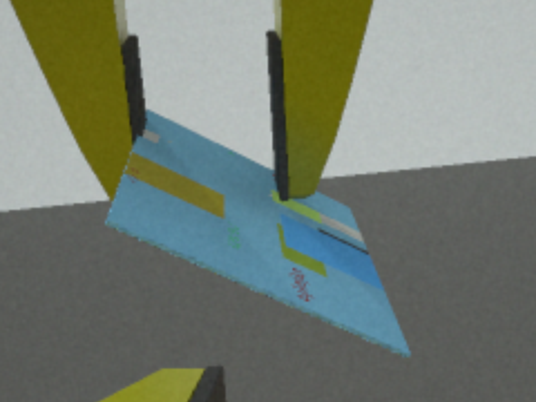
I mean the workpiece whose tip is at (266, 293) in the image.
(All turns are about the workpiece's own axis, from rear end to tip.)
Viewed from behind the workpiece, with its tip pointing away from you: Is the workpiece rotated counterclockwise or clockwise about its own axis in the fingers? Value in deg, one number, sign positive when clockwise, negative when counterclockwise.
-30

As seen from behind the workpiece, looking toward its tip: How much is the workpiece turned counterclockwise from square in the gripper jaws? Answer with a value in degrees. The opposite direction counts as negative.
30

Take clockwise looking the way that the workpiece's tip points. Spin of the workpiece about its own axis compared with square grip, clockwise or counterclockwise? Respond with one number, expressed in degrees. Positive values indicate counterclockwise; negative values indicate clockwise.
30

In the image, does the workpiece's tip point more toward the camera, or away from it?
Toward
